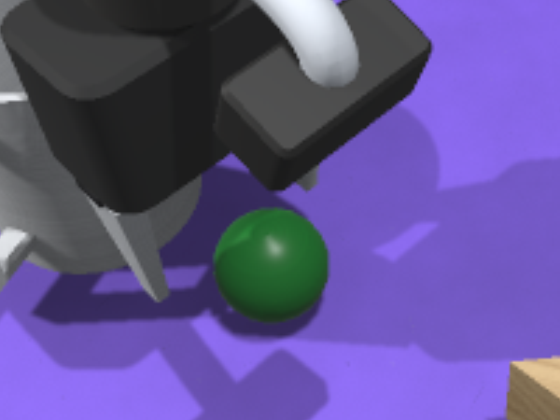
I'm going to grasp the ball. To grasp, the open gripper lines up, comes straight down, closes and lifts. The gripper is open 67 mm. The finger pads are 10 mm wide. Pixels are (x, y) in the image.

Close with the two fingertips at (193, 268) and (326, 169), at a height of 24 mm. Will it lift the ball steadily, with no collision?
No
